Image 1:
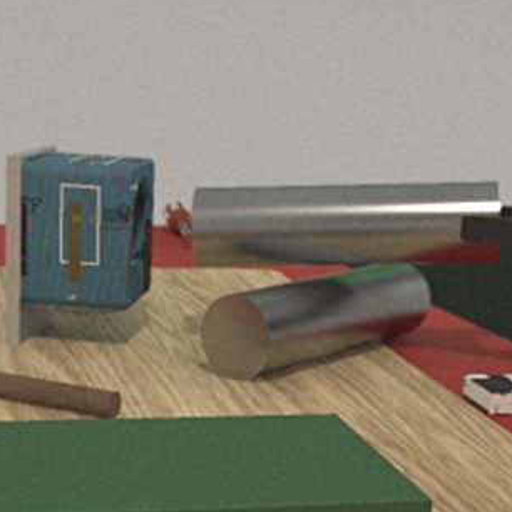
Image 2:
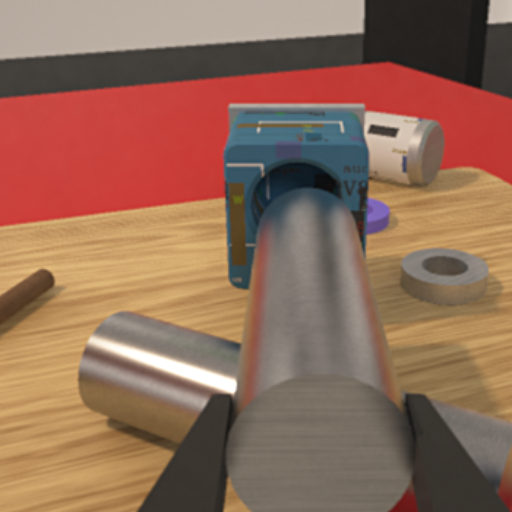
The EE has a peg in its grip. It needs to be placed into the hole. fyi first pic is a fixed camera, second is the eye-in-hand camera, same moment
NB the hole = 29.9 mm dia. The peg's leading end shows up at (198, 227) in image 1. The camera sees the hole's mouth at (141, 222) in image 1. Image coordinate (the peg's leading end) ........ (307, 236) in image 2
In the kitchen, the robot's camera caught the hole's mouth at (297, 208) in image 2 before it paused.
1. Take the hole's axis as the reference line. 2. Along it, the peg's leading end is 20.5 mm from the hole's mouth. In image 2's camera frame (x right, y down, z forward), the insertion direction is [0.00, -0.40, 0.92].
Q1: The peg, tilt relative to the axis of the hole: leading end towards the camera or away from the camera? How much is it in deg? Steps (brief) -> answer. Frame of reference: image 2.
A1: If it were straight, the peg would be seen about 23° from end-on
It's seen about 18° from end-on
Its back end leans 23 - 18 = 5° towards the camera, so its leading end points away from the camera
Final answer: Away, 5°

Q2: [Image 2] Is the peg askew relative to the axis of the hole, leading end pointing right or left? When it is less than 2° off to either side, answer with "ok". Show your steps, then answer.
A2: Leading end at (307, 236)
50 mm back along its center line: (311, 303)
If it were straight, that would be at (309, 320)
The difference has a component of 2.1 px right
At about 4.31 px/mm, that's 2.1 / 4.31 = 0.5 mm
Its back end leans asin(0.5 / 50) = 1° that way, so its leading end points left
Final answer: ok
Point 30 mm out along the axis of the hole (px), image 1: (222, 228)
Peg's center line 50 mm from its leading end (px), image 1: (333, 225)
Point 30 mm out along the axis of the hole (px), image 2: (297, 246)
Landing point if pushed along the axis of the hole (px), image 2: (306, 211)
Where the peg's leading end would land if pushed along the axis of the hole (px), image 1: (143, 223)
